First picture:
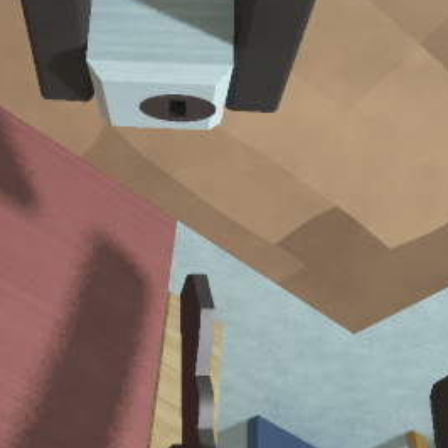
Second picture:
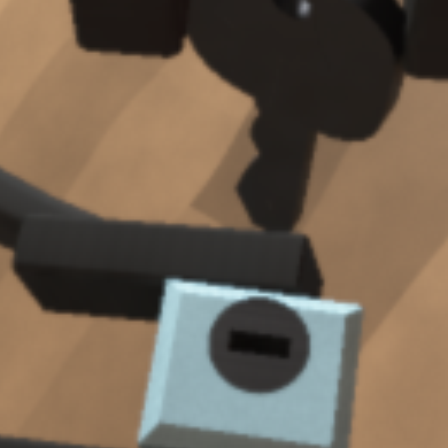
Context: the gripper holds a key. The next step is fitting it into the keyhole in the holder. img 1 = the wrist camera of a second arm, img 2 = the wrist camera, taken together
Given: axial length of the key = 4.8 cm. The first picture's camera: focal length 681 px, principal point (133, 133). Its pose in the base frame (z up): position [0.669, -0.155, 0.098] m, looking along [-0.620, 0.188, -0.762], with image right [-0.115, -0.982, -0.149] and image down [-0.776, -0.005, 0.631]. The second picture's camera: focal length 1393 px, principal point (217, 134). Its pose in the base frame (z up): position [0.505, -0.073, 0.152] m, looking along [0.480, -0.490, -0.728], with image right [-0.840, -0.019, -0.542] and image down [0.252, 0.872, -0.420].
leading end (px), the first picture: (196, 274)
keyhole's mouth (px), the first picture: (177, 108)
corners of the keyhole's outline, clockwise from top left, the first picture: (169, 99), (186, 100), (185, 116), (169, 116)
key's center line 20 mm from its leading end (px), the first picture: (199, 405)
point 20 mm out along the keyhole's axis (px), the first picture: (172, 220)
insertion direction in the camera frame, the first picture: [0.06, -0.95, 0.31]
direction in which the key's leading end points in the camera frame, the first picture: [0.01, -0.96, 0.27]
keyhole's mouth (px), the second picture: (259, 344)
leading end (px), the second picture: (265, 220)
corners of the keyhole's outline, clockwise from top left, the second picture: (230, 329), (291, 337), (288, 358), (227, 350)
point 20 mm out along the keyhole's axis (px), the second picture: (262, 284)
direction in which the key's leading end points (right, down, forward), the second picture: [-0.04, 0.53, 0.85]
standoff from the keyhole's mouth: 2.9 cm
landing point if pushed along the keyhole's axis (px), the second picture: (261, 313)
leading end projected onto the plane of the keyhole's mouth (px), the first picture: (202, 109)
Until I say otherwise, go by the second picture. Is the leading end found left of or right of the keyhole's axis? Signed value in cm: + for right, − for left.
0.0
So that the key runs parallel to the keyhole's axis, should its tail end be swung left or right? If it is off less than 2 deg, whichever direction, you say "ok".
left
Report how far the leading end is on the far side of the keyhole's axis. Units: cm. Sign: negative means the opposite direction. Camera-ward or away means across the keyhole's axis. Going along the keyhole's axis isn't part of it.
0.4
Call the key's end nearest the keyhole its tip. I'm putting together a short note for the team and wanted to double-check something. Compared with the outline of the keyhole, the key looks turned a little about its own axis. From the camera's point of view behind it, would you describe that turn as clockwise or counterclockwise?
Clockwise
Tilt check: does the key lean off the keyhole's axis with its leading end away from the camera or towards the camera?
towards
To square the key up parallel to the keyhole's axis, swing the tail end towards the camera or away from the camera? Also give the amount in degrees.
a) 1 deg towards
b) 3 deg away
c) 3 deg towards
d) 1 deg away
c
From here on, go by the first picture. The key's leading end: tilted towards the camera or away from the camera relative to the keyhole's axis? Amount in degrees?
towards, 2 deg
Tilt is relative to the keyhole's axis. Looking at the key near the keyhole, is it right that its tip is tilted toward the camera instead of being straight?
Yes
